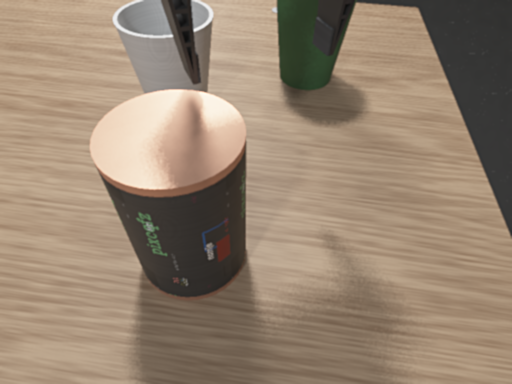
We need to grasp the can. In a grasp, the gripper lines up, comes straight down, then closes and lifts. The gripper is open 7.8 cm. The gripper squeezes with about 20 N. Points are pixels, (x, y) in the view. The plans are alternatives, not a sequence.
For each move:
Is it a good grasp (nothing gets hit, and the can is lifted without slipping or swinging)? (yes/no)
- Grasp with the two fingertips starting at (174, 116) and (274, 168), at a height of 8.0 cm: no
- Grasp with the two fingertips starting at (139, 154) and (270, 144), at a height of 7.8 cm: no
